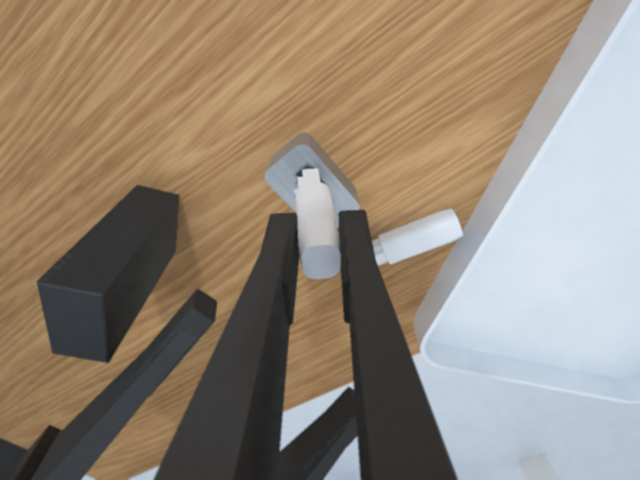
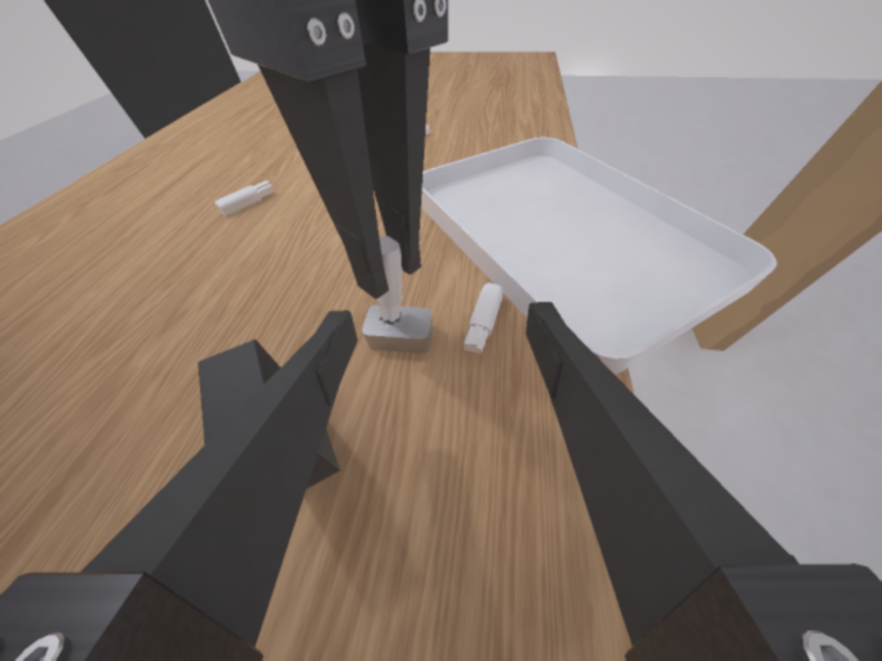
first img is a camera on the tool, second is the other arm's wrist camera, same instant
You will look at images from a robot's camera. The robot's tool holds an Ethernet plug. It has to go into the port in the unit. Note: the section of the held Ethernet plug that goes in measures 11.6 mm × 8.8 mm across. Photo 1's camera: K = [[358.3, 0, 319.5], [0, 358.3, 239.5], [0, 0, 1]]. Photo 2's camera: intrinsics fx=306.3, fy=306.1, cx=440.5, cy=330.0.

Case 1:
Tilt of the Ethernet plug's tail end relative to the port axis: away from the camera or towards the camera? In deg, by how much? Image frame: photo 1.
3 deg away
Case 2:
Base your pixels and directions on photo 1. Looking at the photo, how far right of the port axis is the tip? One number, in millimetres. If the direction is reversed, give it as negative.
0.1
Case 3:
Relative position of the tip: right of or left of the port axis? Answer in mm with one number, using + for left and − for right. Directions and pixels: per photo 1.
-0.1
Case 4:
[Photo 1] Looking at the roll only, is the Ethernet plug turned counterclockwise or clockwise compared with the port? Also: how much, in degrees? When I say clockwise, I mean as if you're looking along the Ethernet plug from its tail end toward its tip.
37 deg clockwise
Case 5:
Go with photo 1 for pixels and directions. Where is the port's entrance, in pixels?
[310, 179]
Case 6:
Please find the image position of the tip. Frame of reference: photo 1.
[310, 181]
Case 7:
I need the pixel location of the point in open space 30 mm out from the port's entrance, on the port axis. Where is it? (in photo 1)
[308, 213]
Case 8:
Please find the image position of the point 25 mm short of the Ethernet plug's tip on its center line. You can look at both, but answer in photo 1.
[314, 212]
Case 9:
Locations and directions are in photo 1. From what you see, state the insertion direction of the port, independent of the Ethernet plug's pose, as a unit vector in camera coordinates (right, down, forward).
[0.01, -0.55, 0.83]
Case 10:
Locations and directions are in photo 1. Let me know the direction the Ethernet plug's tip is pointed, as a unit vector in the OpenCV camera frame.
[-0.08, -0.60, 0.79]
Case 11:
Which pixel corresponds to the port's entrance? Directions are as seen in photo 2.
[390, 316]
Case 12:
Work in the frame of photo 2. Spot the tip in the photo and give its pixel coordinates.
[389, 314]
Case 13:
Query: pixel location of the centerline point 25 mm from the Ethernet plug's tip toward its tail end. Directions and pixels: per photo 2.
[387, 286]
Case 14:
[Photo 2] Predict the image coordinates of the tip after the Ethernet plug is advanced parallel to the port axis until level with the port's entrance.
[390, 316]
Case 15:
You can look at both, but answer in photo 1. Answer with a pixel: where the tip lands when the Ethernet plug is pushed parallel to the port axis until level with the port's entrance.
[311, 179]
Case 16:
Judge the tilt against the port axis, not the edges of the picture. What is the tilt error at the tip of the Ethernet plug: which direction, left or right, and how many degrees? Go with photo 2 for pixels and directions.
Left, 6°
